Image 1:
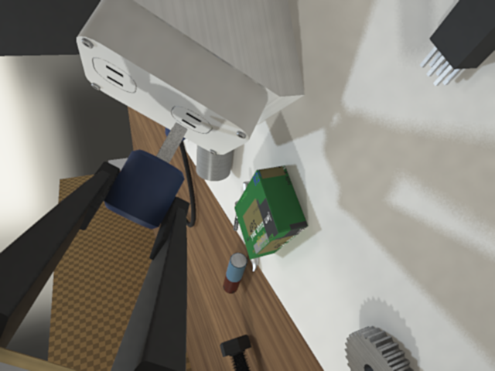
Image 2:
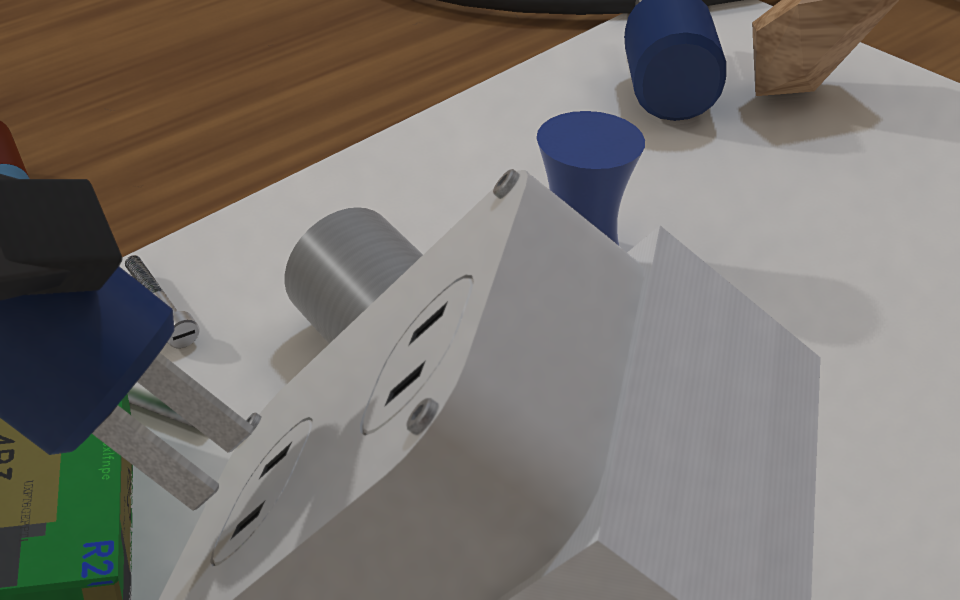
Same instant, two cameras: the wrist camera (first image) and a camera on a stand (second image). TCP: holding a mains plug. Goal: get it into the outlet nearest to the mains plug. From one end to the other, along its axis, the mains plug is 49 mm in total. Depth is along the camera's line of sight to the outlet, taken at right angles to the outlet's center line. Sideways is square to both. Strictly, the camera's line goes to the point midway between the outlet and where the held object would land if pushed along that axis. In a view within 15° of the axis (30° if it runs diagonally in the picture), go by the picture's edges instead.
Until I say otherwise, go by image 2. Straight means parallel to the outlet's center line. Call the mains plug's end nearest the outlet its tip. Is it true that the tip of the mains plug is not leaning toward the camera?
No
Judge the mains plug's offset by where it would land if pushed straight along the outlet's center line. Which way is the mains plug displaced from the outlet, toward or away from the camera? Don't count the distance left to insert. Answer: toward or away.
toward
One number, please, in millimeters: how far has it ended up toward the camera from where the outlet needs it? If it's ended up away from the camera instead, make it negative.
+4.9 mm
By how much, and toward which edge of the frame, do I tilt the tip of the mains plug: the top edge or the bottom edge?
3° toward the top edge
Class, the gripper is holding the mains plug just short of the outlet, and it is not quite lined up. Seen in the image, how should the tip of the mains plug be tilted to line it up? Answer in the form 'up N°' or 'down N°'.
up 3°
